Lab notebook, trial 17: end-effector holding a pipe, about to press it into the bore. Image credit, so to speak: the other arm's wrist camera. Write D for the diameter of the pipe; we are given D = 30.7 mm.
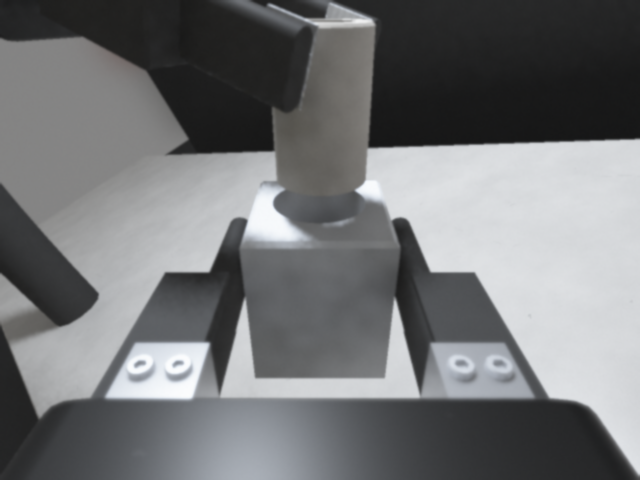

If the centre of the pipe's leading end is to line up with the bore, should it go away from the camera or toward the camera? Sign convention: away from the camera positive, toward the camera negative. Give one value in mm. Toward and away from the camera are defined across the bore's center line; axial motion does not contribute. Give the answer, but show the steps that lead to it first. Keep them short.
Tip at (321,177), bore at (319,201)
Gap along the axis ≈ 11.7 mm
Pushed straight in, it lands at (321,208)
Its miss has a component of 6.7 px toward the camera
Scale that way ≈ 1.19 px/mm
Offset = 6.7 / 1.19 = 5.6 mm
Answer: 5.6

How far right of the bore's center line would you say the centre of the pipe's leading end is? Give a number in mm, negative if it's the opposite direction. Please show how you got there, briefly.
Tip at (321,177), bore at (319,201)
Gap along the axis ≈ 11.7 mm
Pushed straight in, it lands at (321,208)
Its miss has a component of 2.1 px right
Scale that way ≈ 2.74 px/mm
Offset = 2.1 / 2.74 = 0.8 mm
Answer: 0.8

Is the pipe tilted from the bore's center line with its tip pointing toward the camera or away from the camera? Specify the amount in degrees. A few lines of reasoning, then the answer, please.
Tip at (321,177)
30 mm back along its center line: (321,85)
If it were straight, that would be at (321,85)
The difference has a component of 0.0 px toward the camera
At about 0.6 px/mm, that's 0.0 / 0.6 = 0.0 mm
Its rear end leans asin(0.0 / 30) = 0° that way
Answer: 0°

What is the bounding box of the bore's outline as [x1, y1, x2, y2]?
[272, 183, 365, 223]

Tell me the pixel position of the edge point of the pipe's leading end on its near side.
(321,196)

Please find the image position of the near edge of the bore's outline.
(318,223)

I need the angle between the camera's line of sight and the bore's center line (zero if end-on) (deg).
65°

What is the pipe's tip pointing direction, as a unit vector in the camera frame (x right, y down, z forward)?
[0.00, 0.86, 0.51]

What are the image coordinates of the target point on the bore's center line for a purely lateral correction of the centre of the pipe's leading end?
(319,171)
